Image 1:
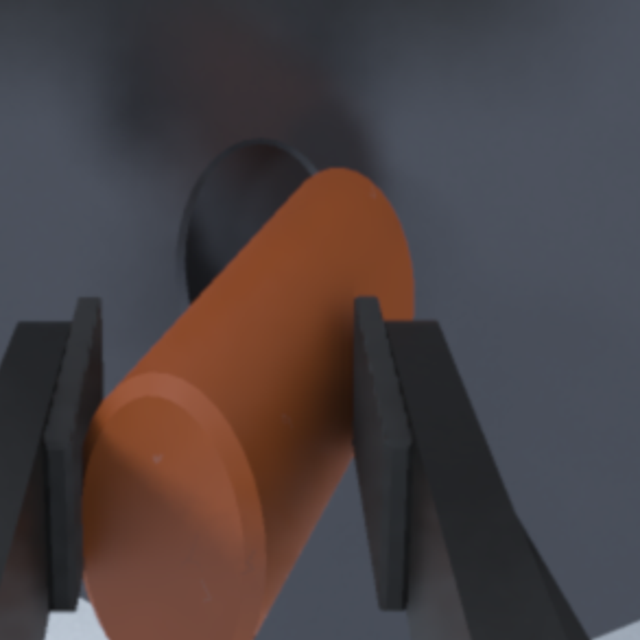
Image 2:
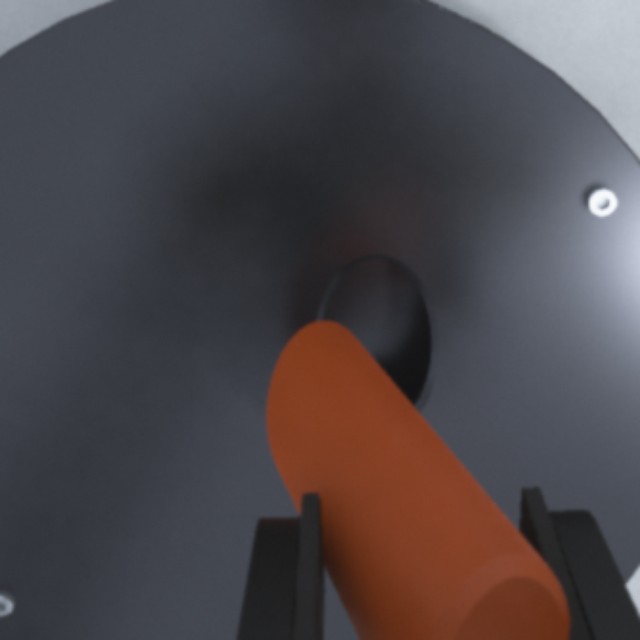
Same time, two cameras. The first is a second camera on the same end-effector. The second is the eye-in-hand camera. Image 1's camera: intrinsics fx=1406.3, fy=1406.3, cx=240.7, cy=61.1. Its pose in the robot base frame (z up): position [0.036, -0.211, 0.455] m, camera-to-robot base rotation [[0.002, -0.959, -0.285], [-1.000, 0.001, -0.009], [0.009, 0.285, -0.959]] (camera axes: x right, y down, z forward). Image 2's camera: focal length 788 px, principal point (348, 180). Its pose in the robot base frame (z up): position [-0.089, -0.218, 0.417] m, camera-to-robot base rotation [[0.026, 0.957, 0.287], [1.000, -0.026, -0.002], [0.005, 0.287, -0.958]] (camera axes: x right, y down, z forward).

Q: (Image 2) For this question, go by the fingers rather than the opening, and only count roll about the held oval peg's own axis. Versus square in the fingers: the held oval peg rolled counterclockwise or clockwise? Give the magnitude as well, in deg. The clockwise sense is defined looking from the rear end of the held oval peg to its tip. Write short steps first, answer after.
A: Across its tip, its midline runs from (273, 418) to (362, 397)
Square in the fingers, that would run from (273, 418) to (362, 397)
So it's rolled about 0°
=> 0 degrees
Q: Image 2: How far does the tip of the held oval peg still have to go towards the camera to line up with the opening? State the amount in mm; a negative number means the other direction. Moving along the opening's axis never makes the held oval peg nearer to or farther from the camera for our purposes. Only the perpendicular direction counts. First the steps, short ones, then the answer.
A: Image 2: tip at (318, 407), opening at (376, 349)
Image 1: tip at (343, 289), opening at (259, 268)
Let g be the gap along the axis, d the offset away from image 2's camera, and s the offset to the right in image 2
s ≈ -8.4 mm
In image 2 it looks 7.2 mm out along the axis: 0.48 g + 0.87 d + 0.06 s = 7.2
In image 1 it looks 2.6 mm out along the axis: 0.42 g - 0.9 d - 0.06 s = 2.6
Solving: g = 11.0 mm, d = 2.8 mm
=> 2.8
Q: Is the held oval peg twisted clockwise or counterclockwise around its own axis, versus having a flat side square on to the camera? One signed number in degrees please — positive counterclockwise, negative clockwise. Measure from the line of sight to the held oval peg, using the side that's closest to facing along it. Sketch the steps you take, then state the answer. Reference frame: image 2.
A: Across its tip, its midline runs from (273, 418) to (362, 397)
Square to the camera, that would run from (278, 435) to (358, 380)
So it's rolled about 25° clockwise
=> -25
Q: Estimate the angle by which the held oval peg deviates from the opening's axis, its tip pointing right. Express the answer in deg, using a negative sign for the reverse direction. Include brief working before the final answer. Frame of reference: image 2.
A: Tip at (318, 407)
30 mm back along its center line: (413, 557)
If it were straight, that would be at (309, 573)
The difference has a component of 104.7 px right
At about 9.71 px/mm, that's 104.7 / 9.71 = 10.8 mm
Its rear end leans asin(10.8 / 30) = 21° that way, so its tip points left
=> -21
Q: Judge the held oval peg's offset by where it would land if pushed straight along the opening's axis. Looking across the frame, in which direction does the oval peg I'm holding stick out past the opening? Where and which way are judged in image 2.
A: To the left.
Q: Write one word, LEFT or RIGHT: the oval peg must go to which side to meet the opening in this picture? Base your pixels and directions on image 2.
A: RIGHT
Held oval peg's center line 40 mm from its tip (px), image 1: (198, 496)
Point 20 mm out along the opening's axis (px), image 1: (264, 355)
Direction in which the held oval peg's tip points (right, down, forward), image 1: [0.35, -0.26, 0.90]
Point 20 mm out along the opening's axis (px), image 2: (382, 428)
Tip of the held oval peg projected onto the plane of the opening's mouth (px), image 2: (321, 367)
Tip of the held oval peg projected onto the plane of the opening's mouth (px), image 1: (336, 246)
